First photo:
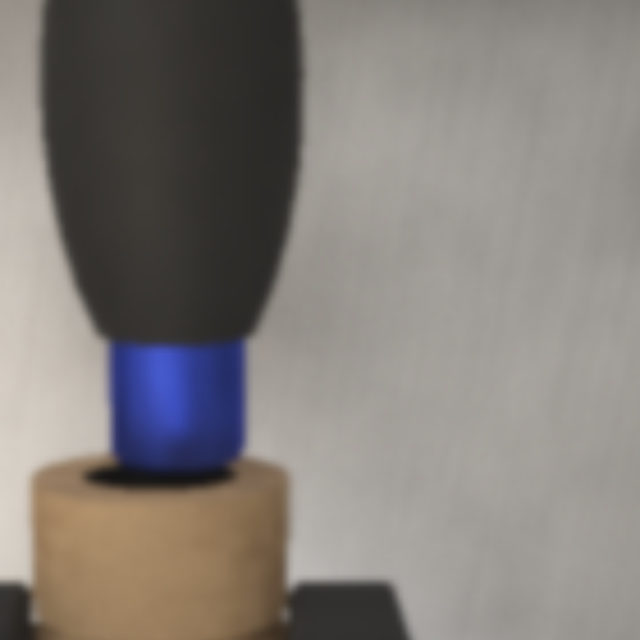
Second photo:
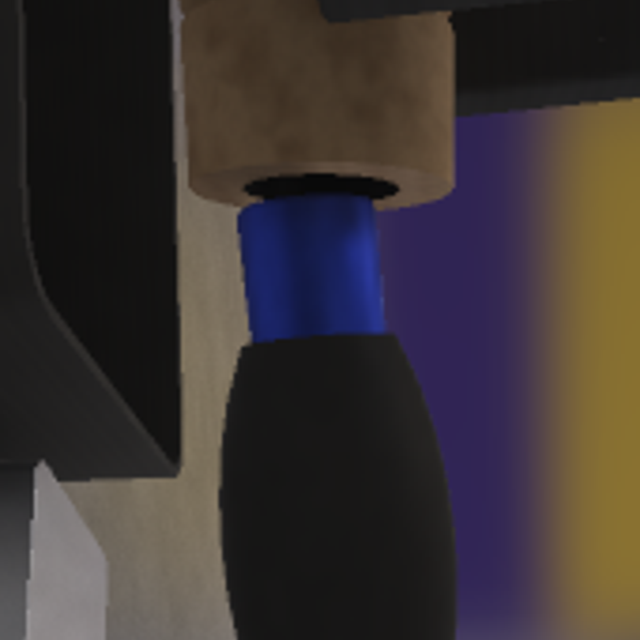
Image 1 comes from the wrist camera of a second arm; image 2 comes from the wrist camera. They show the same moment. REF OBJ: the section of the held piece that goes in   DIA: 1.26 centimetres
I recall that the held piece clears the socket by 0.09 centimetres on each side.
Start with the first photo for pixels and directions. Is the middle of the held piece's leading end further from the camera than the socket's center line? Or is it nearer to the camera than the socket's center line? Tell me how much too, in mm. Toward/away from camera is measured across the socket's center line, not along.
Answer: 1 mm further
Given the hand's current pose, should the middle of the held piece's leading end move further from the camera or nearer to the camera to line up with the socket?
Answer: Nearer
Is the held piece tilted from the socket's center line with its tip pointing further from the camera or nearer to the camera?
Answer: Further
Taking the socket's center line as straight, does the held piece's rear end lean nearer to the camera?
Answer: Yes
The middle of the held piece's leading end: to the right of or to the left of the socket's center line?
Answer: Right
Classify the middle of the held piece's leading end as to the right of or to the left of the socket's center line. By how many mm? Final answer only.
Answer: 2 mm right
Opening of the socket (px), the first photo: [160, 474]
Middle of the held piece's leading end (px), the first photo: [178, 453]
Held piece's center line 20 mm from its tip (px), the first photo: [174, 235]
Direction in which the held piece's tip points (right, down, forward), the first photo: [0.00, 0.96, 0.29]
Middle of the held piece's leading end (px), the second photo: [305, 207]
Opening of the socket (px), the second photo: [321, 189]
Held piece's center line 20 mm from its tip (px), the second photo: [328, 437]
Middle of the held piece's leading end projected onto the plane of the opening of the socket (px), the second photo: [304, 186]
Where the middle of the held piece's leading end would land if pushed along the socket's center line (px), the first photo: [178, 471]
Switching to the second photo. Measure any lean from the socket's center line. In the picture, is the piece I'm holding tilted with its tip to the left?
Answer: Yes
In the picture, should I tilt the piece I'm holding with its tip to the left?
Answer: No
